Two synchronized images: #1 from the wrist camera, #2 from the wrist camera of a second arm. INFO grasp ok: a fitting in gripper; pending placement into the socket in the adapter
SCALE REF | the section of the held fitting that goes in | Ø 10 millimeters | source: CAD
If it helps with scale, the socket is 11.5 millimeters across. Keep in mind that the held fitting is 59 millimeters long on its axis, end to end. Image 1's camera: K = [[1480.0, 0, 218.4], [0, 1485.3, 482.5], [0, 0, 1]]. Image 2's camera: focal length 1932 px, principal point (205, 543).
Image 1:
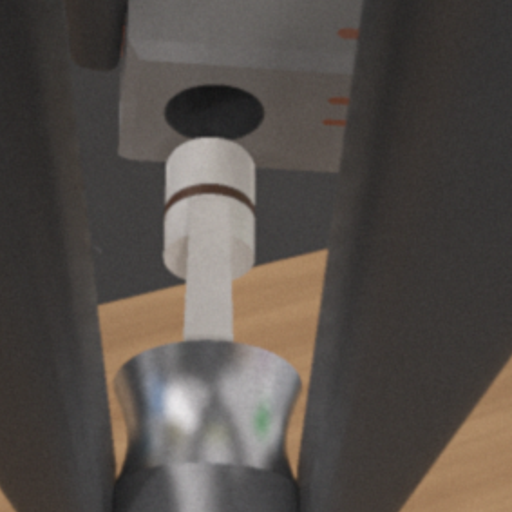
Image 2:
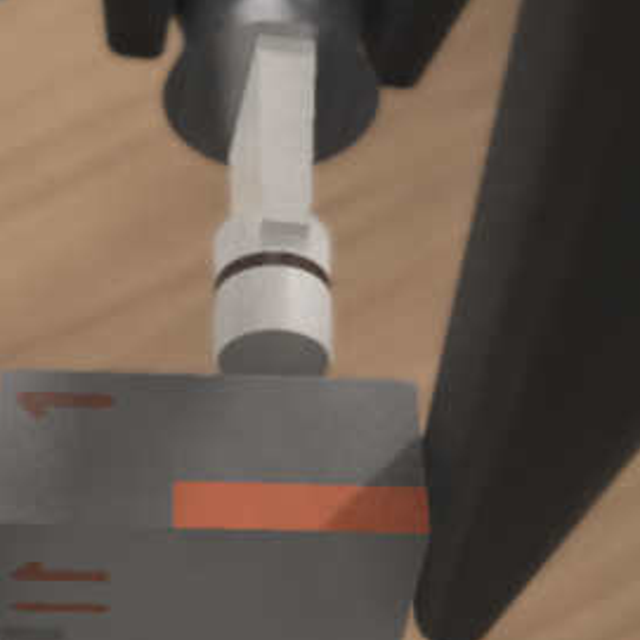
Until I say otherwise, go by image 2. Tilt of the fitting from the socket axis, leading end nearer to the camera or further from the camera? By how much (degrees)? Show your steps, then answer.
Leading end at (273, 362)
30 mm back along its center line: (270, 94)
If it were straight, that would be at (263, 116)
The difference has a component of 23.1 px nearer to the camera
At about 8.15 px/mm, that's 23.1 / 8.15 = 2.8 mm
Its tail end leans asin(2.8 / 30) = 5° that way, so its leading end points further from the camera
So: Further, 5°

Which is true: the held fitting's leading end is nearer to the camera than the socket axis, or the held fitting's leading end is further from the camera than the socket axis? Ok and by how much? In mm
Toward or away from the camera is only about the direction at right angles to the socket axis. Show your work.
Image 2: leading end at (273, 362), socket at (266, 449)
Image 1: leading end at (210, 164), socket at (214, 114)
Let g be the gap along the axis, d the offset away from image 2's camera, and s the offset to the right in image 2
s ≈ 0.8 mm
In image 2 it looks 7.3 mm out along the axis: 0.79 g - 0.61 d = 7.3
In image 1 it looks 5.6 mm out along the axis: 0.83 g + 0.54 d - 0.12 s = 5.6
Solving: g = 8.0 mm, d = -1.7 mm
So: Nearer, 1.7 mm

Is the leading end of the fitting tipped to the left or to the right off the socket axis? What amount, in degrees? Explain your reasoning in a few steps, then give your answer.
Leading end at (273, 362)
30 mm back along its center line: (270, 94)
If it were straight, that would be at (263, 116)
The difference has a component of 8.1 px to the right
At about 10.77 px/mm, that's 8.1 / 10.77 = 0.8 mm
Its tail end leans asin(0.8 / 30) = 2° that way, so its leading end points to the left
So: Left, 2°
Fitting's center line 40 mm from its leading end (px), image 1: (206, 479)
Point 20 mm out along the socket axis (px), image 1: (213, 265)
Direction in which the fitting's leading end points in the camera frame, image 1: [0.01, -0.90, 0.43]
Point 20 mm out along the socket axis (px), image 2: (260, 271)
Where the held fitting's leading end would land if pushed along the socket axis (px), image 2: (276, 436)
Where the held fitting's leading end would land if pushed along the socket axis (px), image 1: (210, 105)
